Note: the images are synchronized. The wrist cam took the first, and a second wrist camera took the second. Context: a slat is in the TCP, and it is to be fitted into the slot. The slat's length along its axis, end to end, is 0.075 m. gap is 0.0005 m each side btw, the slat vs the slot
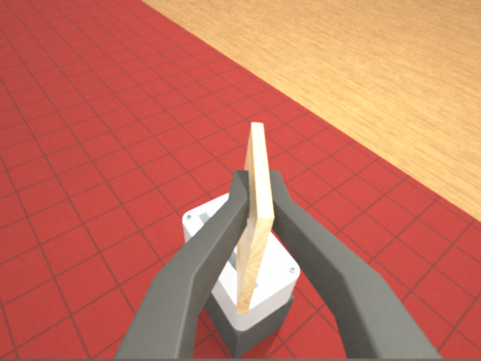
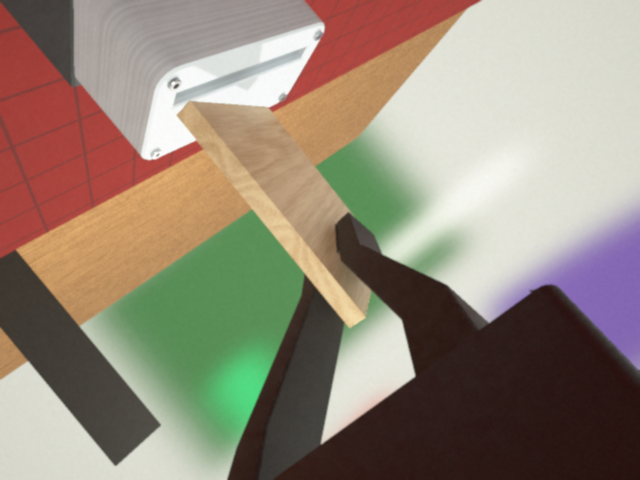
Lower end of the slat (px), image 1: [241, 261]
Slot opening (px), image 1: [225, 247]
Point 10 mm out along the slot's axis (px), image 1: [226, 239]
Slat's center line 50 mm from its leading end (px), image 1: [252, 202]
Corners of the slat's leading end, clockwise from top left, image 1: [236, 219], [245, 220], [247, 314], [236, 313]
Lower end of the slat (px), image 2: [230, 109]
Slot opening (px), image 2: [248, 73]
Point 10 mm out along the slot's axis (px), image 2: [266, 94]
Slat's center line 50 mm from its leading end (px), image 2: [323, 225]
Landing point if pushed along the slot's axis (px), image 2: [211, 86]
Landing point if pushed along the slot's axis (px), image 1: [240, 269]
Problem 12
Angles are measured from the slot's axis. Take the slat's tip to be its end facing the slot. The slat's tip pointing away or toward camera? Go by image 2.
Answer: toward
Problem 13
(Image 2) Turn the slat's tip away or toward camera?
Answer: away
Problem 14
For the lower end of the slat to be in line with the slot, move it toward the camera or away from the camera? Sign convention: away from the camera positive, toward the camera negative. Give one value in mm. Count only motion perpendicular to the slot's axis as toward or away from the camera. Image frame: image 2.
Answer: 12.1
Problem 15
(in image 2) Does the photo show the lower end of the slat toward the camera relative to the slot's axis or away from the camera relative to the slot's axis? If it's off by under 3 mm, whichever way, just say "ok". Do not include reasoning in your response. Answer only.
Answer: Toward
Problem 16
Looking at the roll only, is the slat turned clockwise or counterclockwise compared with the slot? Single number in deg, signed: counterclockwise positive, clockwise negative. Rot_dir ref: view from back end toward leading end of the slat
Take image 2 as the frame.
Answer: -33
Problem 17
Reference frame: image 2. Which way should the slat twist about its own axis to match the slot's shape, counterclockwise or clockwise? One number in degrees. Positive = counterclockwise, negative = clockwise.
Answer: 33
